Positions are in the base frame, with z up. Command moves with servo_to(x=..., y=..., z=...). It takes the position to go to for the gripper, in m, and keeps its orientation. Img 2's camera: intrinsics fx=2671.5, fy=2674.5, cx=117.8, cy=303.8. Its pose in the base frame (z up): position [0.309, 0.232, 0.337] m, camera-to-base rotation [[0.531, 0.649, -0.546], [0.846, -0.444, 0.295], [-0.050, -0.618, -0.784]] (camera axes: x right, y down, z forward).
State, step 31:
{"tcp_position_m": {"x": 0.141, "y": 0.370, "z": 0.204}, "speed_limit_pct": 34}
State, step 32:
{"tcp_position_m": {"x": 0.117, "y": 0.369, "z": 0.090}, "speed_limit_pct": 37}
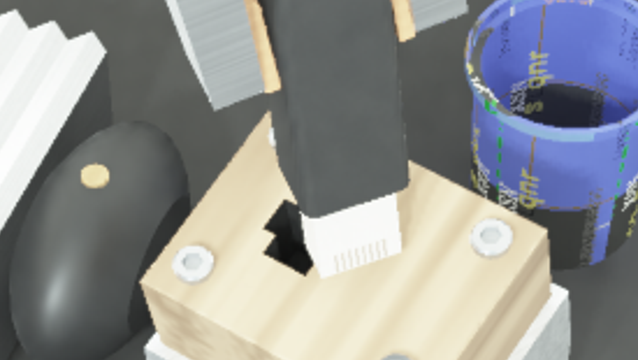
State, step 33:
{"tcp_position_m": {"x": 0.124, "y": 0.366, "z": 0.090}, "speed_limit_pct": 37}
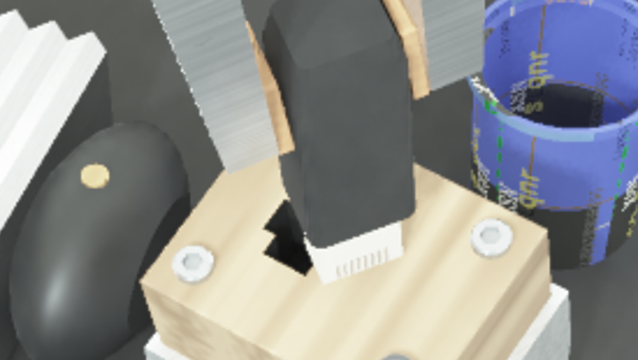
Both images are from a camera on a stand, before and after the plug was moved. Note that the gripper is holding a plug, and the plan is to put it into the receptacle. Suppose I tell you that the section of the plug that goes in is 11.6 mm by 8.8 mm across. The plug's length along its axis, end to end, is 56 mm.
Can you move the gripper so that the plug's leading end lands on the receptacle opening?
servo_to(x=0.117, y=0.363, z=0.089)
